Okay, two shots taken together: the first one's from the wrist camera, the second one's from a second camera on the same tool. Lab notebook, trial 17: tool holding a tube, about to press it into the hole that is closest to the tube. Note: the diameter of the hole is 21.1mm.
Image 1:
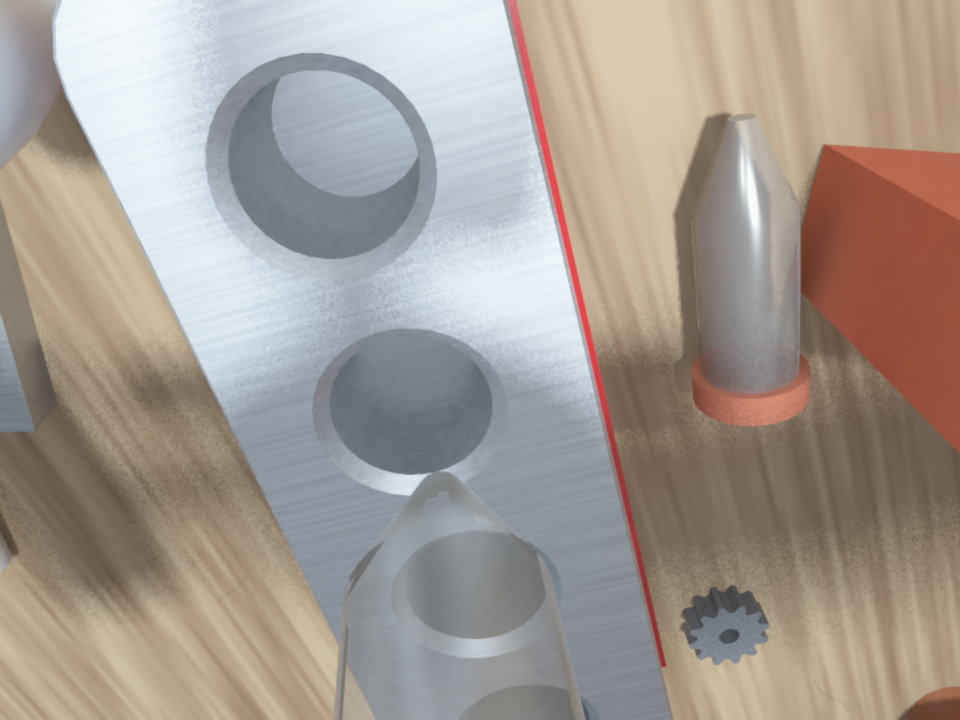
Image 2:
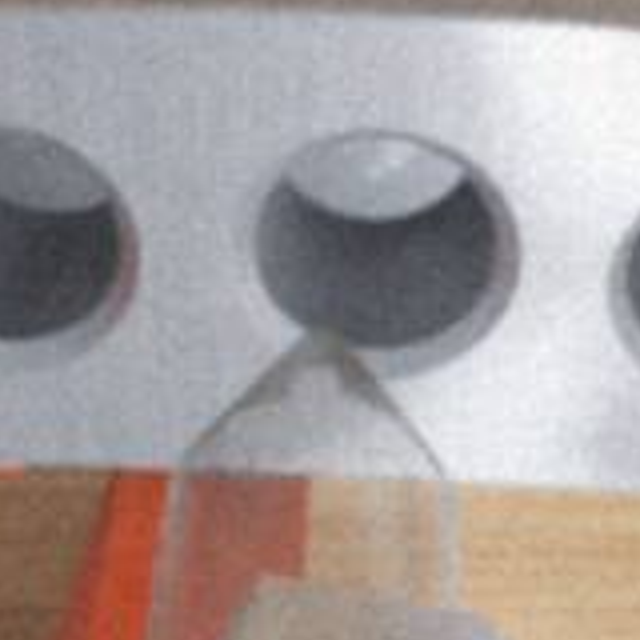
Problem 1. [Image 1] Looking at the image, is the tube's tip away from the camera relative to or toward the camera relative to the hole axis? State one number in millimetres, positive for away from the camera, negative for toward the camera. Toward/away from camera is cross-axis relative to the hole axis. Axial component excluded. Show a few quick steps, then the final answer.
Image 1: tip at (440, 489), hole at (411, 416)
Image 2: tip at (321, 356), hole at (375, 260)
Let g be the gap along the axis, d the offset away from image 1's camera, and s the offset to the right in image 1
s ≈ 4.0 mm
In image 1 it looks 8.3 mm out along the axis: 0.53 g + 0.85 d - 0.03 s = 8.3
In image 2 it looks 7.7 mm out along the axis: 0.5 g - 0.32 d + 0.8 s = 7.7
Solving: g = 11.0 mm, d = 3.1 mm
=> 3.1
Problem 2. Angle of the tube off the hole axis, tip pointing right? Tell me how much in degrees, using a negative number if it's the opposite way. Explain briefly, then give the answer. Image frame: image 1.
Tip at (440, 489)
30 mm back along its center line: (457, 703)
If it were straight, that would be at (438, 704)
The difference has a component of 18.2 px right
At about 11.77 px/mm, that's 18.2 / 11.77 = 1.5 mm
Its back end leans asin(1.5 / 30) = 3° that way, so its tip points left
=> -3
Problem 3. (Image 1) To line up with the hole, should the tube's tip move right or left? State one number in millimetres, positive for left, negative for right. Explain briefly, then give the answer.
Tip at (440, 489), hole at (411, 416)
Gap along the axis ≈ 11.0 mm
Pushed straight in, it lands at (441, 437)
Its miss has a component of 30.8 px right
Scale that way ≈ 7.79 px/mm
Offset = 30.8 / 7.79 = 4.0 mm
=> 4.0
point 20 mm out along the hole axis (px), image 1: (403, 516)
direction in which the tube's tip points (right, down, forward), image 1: [-0.09, -0.46, 0.88]
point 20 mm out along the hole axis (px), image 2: (376, 395)
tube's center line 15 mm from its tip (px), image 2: (314, 479)
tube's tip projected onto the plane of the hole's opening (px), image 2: (324, 286)
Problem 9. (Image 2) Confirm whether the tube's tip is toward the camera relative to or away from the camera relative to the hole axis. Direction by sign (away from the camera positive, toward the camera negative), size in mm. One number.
2.7
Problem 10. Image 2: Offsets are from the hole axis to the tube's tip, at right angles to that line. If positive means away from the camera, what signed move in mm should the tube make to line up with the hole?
-2.7 mm
